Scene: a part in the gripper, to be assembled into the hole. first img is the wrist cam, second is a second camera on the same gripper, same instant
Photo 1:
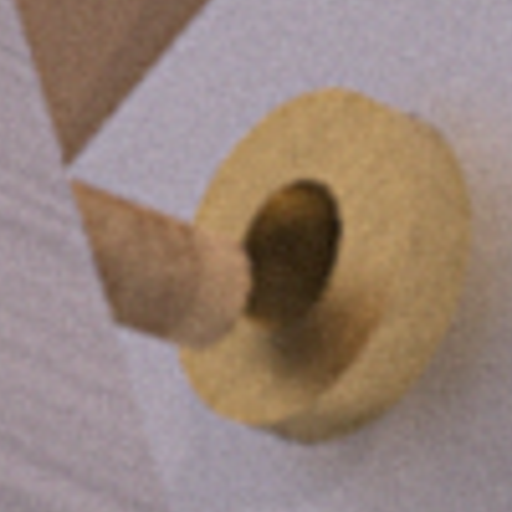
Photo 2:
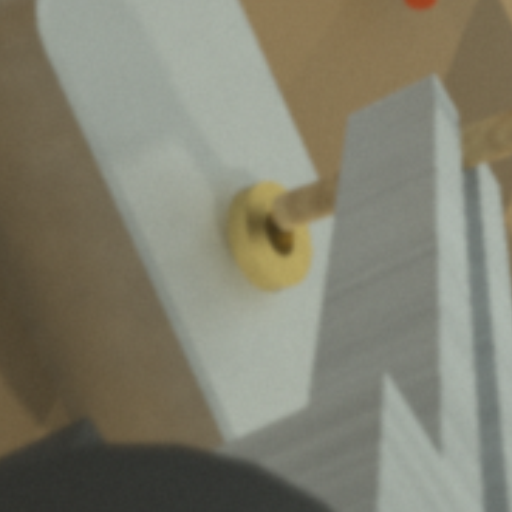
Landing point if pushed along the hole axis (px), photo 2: [268, 217]
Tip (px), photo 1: [219, 297]
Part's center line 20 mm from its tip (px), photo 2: [396, 172]
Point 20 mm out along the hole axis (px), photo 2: [395, 193]
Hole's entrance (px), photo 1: [286, 253]
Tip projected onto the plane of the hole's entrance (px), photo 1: [253, 310]
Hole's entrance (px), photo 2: [280, 232]
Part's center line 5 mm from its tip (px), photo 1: [131, 265]
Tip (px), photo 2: [279, 213]
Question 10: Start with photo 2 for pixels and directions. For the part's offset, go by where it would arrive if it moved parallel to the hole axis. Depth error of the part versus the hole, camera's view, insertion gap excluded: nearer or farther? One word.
nearer
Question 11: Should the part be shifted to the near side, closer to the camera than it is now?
No
